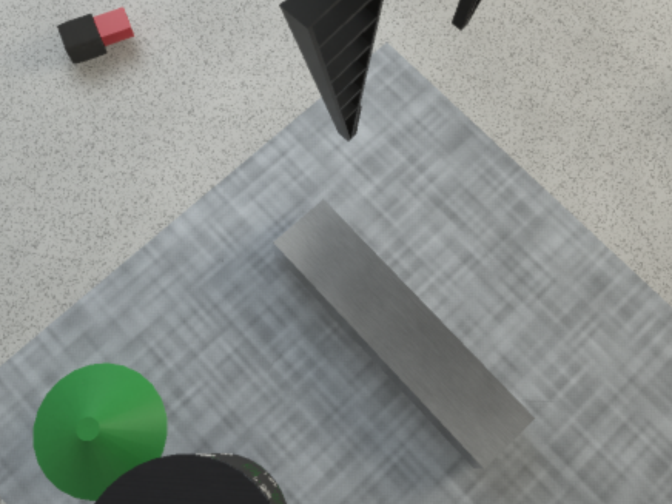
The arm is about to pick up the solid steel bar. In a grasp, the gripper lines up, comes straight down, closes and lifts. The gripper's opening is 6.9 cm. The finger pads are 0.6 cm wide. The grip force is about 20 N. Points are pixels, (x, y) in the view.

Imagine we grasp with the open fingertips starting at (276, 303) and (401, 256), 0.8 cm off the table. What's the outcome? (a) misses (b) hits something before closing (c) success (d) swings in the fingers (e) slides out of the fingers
d
